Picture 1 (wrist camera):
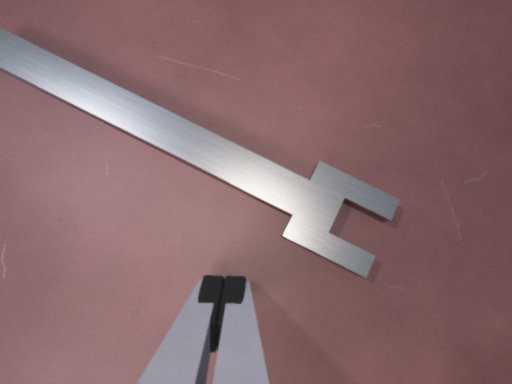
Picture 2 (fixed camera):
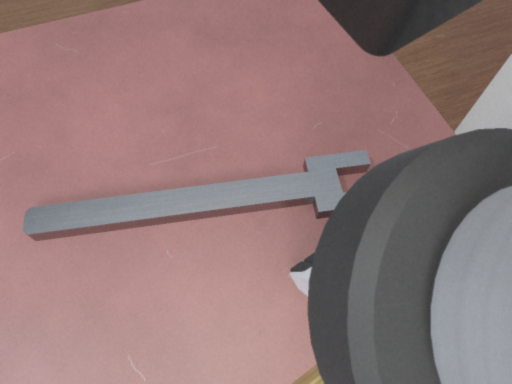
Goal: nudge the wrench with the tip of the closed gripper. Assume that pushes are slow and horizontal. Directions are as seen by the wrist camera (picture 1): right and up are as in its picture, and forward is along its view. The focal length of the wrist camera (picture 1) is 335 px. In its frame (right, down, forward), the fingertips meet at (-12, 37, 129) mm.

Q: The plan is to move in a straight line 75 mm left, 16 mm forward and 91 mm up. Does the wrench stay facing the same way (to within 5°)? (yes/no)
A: no
